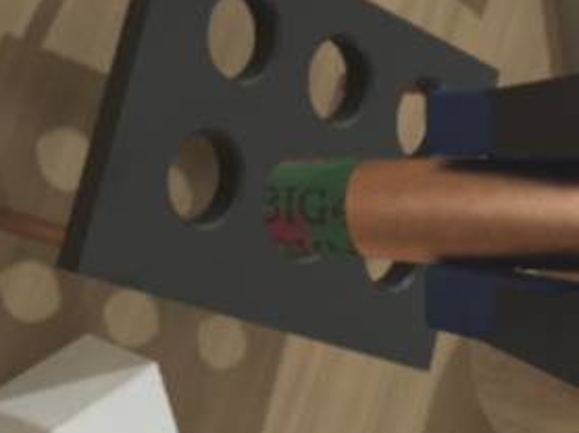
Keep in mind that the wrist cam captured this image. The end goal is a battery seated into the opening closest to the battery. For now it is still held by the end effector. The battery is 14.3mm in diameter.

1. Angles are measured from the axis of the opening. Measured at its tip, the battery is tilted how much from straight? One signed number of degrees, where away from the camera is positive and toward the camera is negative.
-8.4°
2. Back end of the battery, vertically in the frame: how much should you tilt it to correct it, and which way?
7.5°, down
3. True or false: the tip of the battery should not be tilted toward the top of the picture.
False
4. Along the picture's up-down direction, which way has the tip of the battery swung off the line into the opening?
Downward
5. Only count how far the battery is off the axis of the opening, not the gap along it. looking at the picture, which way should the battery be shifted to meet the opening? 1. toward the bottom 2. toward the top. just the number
2
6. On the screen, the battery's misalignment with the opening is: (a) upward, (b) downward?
(b) downward
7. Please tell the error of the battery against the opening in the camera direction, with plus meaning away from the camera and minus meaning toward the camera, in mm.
-8.4 mm
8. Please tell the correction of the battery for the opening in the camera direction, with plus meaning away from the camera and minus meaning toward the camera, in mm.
+8.4 mm
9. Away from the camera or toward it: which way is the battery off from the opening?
toward
